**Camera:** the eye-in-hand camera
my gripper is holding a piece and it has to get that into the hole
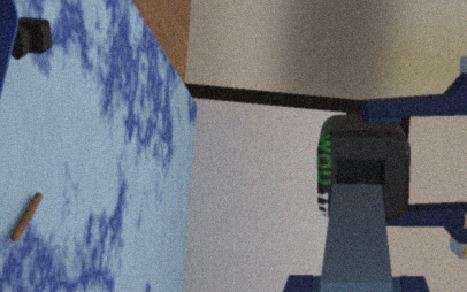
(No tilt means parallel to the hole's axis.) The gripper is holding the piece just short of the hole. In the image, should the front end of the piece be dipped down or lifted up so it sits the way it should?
down
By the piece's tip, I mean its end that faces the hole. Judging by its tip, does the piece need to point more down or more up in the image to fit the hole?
down
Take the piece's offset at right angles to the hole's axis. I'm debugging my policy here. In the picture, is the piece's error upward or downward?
Downward
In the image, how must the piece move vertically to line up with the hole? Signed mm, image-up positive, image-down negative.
+2 mm
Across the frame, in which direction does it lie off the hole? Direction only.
left
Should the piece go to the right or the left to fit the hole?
It should go to the right.
